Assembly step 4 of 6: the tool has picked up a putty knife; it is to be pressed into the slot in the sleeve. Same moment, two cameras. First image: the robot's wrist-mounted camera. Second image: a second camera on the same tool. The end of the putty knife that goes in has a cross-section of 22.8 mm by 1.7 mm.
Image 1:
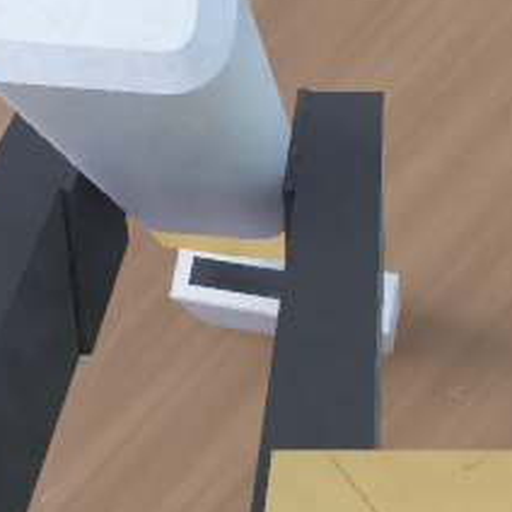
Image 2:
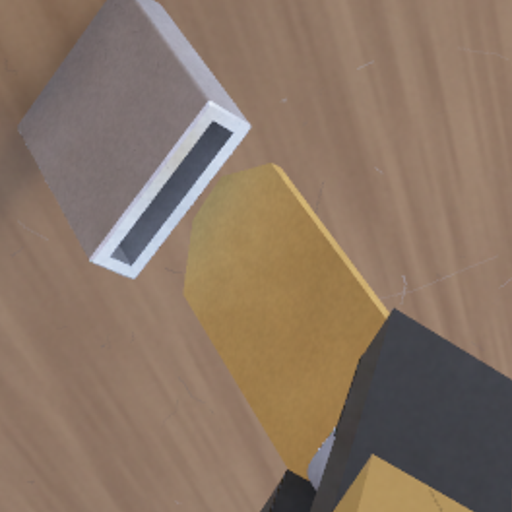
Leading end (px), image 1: (262, 255)
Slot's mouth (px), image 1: (284, 285)
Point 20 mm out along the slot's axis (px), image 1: (271, 265)
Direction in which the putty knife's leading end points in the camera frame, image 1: [0.00, 0.21, 0.98]
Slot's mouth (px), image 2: (171, 195)
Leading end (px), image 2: (209, 199)
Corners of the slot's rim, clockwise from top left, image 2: (212, 120), (233, 132), (131, 266), (109, 256)
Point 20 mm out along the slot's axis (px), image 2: (224, 279)
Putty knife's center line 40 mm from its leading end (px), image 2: (329, 379)
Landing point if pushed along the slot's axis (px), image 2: (200, 186)
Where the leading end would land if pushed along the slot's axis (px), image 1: (264, 259)
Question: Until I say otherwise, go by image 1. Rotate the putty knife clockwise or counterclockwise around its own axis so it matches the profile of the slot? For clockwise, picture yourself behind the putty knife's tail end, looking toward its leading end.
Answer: Clockwise
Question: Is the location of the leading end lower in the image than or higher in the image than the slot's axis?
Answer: Higher
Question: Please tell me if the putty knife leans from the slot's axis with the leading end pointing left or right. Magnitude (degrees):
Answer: 0°
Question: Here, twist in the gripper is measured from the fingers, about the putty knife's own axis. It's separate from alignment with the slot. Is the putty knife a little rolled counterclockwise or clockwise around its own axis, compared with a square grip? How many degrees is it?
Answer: Clockwise, 5°
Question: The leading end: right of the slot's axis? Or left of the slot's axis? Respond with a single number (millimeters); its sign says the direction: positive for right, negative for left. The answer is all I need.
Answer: -2.6
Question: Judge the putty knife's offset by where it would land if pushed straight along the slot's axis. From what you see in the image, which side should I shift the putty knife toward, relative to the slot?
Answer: The right
